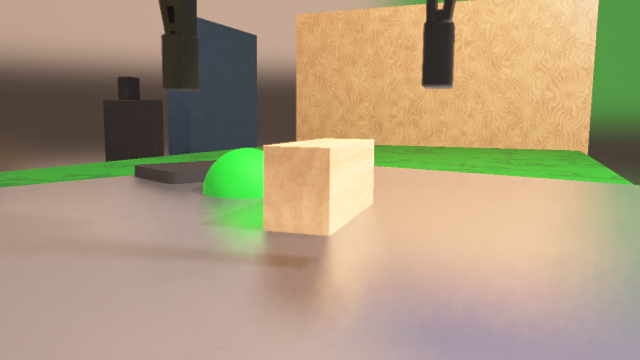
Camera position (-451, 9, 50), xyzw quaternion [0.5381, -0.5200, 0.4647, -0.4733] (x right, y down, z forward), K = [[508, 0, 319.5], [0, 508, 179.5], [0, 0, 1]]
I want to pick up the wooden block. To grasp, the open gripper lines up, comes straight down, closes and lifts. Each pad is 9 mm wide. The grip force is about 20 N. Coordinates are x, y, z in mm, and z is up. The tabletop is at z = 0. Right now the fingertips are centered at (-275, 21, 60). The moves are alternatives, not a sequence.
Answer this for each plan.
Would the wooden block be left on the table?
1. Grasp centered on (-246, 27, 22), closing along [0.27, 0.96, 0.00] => Yes.
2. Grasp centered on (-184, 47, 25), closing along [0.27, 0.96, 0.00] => Yes.
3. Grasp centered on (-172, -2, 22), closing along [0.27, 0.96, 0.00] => No.
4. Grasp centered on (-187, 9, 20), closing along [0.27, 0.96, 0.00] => No.
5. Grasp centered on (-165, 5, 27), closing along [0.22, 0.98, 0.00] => No.
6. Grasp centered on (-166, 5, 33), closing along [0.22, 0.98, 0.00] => No.
